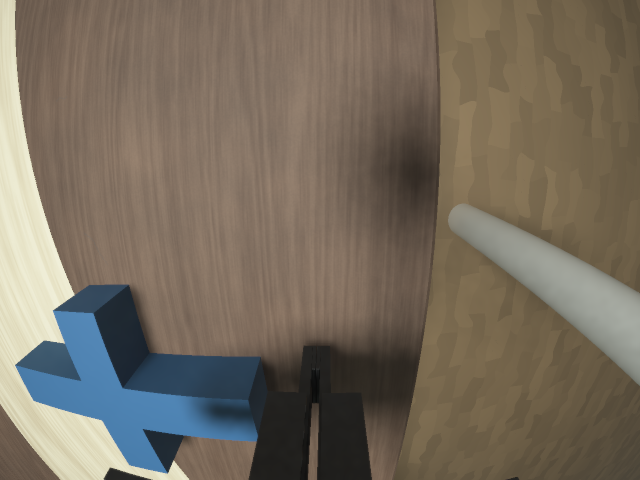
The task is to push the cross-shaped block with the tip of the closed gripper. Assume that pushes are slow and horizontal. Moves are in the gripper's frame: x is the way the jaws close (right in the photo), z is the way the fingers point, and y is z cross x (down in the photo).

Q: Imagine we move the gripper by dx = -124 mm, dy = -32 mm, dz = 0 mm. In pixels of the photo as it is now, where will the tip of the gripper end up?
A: (81, 290)

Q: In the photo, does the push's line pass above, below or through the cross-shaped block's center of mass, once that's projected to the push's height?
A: Above it

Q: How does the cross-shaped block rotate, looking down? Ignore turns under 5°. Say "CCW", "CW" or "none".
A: CCW
